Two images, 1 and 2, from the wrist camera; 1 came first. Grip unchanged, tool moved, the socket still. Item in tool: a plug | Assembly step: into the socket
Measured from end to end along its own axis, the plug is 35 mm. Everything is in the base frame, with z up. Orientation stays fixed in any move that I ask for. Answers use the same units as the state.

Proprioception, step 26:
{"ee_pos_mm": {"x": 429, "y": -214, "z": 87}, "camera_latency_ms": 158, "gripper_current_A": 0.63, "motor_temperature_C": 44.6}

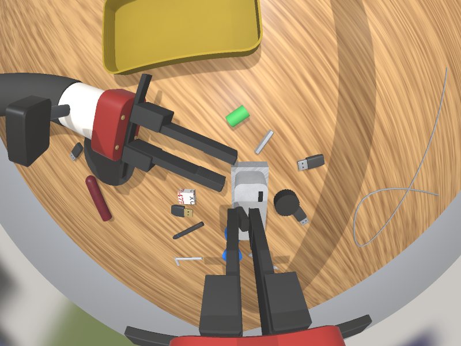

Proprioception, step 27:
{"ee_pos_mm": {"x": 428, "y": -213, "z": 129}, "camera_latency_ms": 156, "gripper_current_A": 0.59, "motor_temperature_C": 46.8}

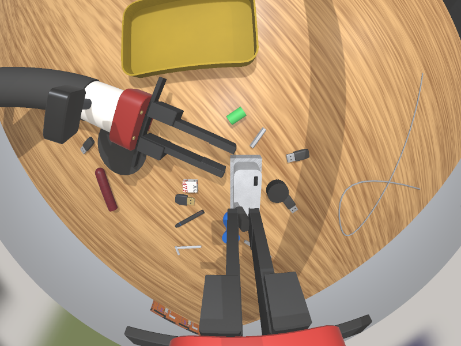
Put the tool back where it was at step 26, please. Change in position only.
{"x": 1, "y": -1, "z": -42}
